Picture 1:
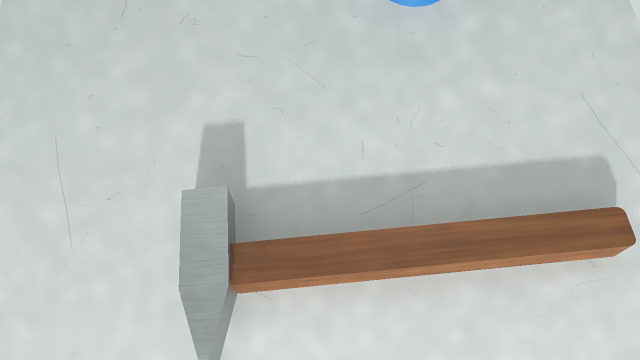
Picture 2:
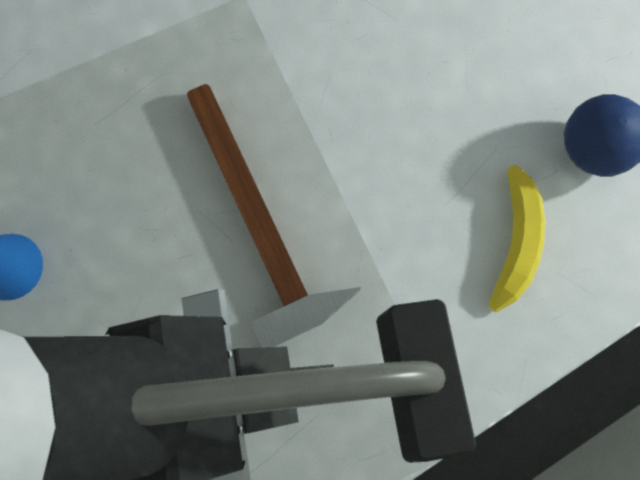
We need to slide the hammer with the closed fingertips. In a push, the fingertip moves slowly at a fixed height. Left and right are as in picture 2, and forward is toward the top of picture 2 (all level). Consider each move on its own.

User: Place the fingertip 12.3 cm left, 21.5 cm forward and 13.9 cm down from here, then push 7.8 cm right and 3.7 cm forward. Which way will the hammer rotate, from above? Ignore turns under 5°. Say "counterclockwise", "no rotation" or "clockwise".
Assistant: clockwise

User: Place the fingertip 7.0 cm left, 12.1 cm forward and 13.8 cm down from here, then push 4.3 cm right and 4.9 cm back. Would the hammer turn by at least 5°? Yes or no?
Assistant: Yes

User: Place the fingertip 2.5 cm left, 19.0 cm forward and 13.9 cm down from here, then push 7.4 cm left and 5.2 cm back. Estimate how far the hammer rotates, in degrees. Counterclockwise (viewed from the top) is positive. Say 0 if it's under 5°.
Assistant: 34
